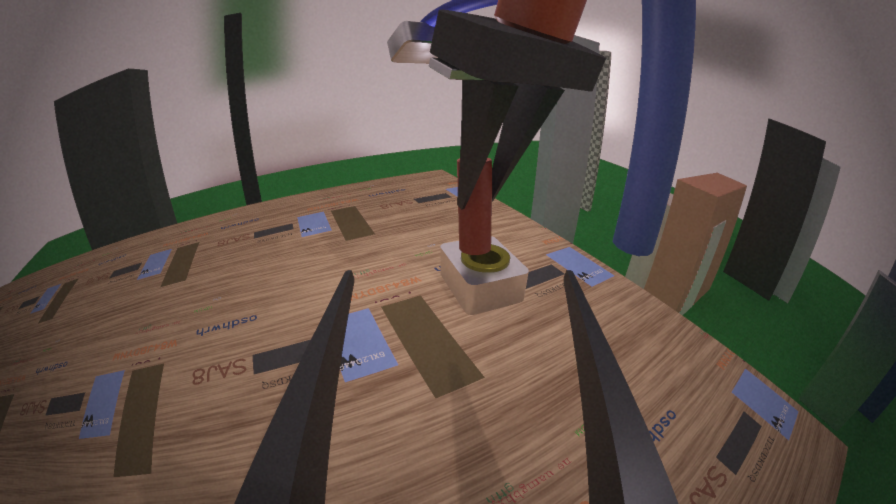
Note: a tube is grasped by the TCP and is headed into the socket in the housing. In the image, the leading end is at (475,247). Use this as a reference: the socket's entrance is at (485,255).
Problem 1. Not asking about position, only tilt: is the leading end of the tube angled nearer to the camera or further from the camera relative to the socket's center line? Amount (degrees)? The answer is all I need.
4 degrees nearer

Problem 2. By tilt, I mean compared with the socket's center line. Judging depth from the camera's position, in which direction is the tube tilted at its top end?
Away from the camera's position

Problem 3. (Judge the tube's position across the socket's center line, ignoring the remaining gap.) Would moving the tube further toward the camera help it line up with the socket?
No

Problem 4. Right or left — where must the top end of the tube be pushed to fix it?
It must be pushed to the right.

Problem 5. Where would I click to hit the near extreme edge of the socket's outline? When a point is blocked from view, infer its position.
(485,263)

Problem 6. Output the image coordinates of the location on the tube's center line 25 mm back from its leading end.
(475,220)

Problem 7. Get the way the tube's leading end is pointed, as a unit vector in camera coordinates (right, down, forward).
[0.04, 0.90, 0.44]

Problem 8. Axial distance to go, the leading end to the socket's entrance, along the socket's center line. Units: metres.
0.012 m

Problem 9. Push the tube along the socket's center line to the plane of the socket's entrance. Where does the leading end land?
(474,259)

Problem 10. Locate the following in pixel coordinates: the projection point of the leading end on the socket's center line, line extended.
(486,243)

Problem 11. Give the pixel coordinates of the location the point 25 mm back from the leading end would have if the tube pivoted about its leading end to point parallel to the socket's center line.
(476,221)
